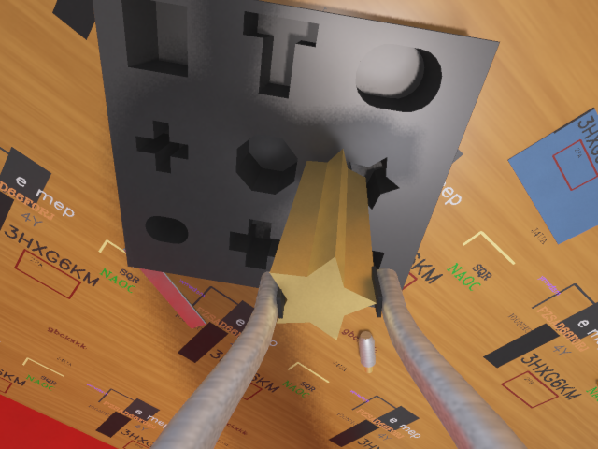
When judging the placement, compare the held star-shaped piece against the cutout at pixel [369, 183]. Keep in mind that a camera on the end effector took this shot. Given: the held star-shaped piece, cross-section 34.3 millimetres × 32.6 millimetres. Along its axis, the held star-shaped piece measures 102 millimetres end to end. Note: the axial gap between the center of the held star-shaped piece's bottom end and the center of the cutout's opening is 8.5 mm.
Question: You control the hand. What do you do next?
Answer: Swing the held star-shaped piece's rear end 3 deg right, pivoting on its tip. Twist it 12 deg clockwise, as seen from its rear end. Move the held star-shaped piece 20.4 mm right and 10.1 mm away from the camera. Then push it straight in.
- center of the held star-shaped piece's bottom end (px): (333, 178)
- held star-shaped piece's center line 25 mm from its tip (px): (331, 196)
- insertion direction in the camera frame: [0.08, -0.50, 0.86]
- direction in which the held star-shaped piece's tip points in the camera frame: [0.13, -0.49, 0.86]
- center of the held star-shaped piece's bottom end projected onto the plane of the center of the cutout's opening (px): (333, 172)
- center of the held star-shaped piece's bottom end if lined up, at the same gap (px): (371, 189)
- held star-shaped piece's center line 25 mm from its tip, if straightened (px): (333, 197)
